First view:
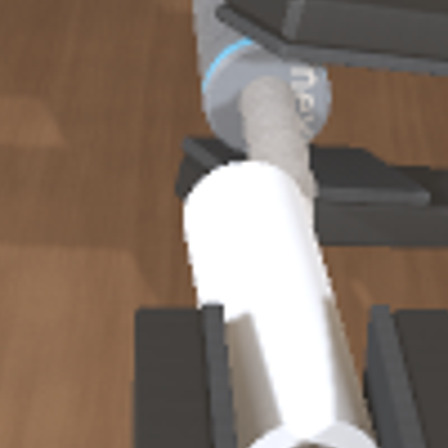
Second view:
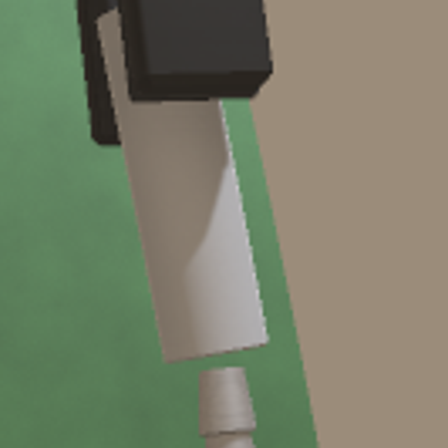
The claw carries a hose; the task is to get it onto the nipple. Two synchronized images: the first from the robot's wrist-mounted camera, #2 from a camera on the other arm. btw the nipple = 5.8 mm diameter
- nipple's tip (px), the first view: (289, 215)
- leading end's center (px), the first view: (244, 213)
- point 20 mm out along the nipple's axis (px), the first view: (309, 325)
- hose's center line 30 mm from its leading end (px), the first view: (295, 423)
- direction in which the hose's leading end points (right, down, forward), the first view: [-0.07, -0.61, 0.79]
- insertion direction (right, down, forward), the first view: [0.01, -0.53, 0.85]
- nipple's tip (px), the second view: (220, 370)
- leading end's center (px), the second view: (216, 354)
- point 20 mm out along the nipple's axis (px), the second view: (197, 174)
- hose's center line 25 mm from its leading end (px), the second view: (170, 117)
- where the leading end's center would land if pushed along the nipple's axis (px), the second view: (218, 373)
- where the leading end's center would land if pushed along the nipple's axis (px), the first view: (242, 203)
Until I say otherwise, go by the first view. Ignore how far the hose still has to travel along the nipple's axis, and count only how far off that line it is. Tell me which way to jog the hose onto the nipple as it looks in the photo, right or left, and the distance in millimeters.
Right, 3.9 millimeters
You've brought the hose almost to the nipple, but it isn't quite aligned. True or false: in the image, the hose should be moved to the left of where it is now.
False
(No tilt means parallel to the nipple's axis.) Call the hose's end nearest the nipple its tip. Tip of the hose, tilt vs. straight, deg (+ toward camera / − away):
6°
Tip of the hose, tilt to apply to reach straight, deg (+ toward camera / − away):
-6°
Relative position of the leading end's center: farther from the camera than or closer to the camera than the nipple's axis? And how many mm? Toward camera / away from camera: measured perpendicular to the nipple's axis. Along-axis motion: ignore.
closer, 1.9 mm
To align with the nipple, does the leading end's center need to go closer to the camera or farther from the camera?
farther
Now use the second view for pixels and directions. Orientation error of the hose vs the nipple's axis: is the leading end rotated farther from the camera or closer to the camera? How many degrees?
farther, 6 deg
